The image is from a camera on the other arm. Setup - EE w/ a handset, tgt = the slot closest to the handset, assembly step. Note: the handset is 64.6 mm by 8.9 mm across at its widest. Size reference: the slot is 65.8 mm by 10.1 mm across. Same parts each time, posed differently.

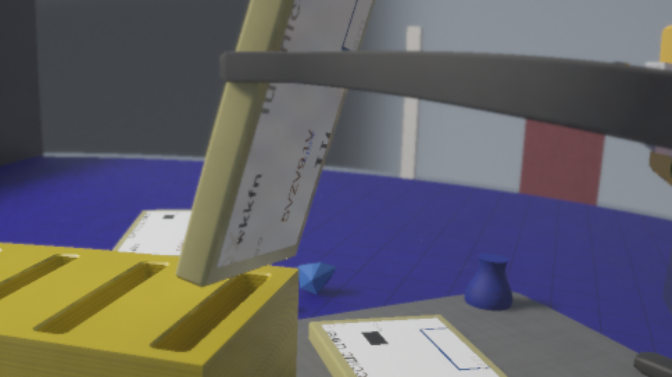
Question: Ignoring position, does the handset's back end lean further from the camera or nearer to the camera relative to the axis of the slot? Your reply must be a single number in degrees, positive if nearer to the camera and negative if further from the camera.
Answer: -1
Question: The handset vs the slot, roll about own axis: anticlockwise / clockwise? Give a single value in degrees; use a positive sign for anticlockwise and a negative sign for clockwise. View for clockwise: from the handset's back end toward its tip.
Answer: -5
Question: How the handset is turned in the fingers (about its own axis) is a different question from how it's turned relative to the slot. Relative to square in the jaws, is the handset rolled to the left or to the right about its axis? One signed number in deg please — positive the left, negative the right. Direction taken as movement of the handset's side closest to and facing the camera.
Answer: 6
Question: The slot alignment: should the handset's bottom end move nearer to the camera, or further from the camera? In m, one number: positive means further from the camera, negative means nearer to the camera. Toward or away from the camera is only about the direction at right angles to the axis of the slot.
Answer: -0.001
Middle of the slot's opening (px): (218, 305)

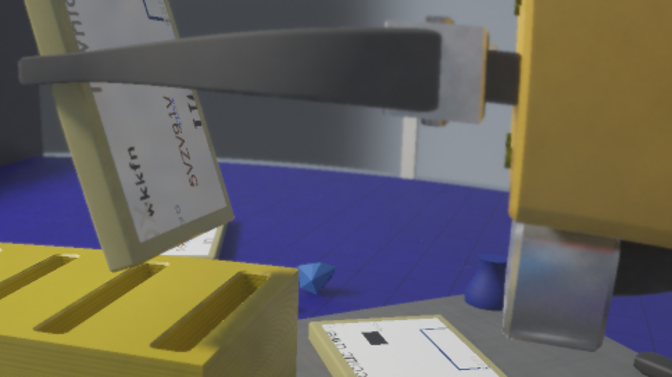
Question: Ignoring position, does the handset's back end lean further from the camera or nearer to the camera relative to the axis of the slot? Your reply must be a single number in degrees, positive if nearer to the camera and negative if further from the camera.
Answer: -10
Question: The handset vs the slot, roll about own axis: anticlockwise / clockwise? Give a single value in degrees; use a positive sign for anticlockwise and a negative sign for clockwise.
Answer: 0
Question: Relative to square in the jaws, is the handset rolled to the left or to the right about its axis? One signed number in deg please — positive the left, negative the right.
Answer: 0
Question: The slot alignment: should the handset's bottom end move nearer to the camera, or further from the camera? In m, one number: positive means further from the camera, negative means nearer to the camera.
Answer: -0.003
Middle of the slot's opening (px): (218, 305)

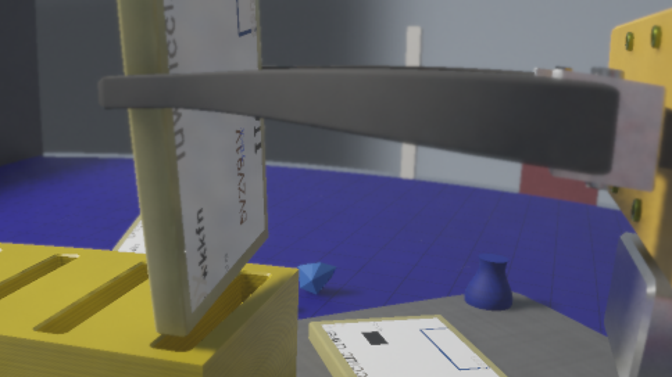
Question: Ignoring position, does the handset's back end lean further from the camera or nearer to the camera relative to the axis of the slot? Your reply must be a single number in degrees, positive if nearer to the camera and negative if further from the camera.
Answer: 8
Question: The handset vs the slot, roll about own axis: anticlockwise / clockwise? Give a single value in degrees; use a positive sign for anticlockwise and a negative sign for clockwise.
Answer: 0
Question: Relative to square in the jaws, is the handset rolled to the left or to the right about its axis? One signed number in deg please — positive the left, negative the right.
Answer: 0
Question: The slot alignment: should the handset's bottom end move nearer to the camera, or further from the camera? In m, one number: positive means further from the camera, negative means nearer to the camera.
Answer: 0.000
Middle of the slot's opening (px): (218, 305)

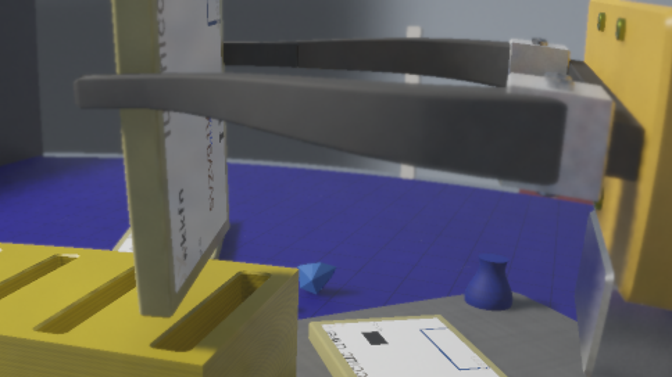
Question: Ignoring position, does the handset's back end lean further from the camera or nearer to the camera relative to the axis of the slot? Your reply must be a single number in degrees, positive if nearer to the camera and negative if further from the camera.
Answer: 6
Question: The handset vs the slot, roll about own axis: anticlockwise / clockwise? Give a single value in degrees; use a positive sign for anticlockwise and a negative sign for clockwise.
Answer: 9
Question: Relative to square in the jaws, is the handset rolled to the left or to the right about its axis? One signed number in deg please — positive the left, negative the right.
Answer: -9
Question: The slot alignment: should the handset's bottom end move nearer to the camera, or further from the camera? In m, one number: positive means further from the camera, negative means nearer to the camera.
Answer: -0.003
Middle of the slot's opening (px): (218, 305)

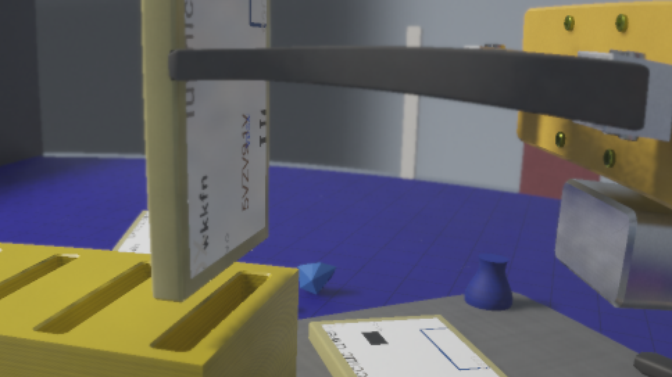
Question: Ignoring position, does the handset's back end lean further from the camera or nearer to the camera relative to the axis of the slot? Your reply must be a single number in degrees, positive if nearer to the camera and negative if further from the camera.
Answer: 0
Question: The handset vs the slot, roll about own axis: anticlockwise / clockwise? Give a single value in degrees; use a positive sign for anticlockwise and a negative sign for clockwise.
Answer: 0
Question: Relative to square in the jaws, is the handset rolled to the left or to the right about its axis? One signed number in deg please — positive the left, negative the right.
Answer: 20
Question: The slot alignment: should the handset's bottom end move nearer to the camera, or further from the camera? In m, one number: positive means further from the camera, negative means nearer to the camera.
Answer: 0.000
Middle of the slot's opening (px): (218, 305)
